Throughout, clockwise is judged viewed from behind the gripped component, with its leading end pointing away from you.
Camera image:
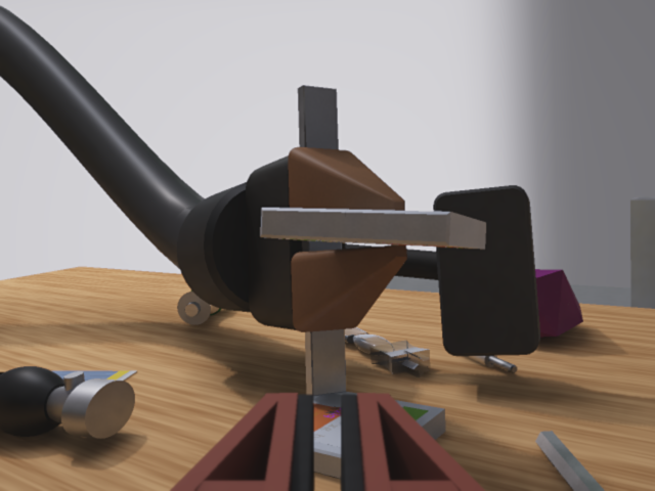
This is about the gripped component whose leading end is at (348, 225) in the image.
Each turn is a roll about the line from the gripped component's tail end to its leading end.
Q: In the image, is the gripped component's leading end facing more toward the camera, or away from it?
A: toward

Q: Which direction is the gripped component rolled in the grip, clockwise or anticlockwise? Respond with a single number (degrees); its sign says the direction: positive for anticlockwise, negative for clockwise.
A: 5.0

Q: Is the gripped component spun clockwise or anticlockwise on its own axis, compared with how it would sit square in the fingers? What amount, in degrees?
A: anticlockwise, 5.0°
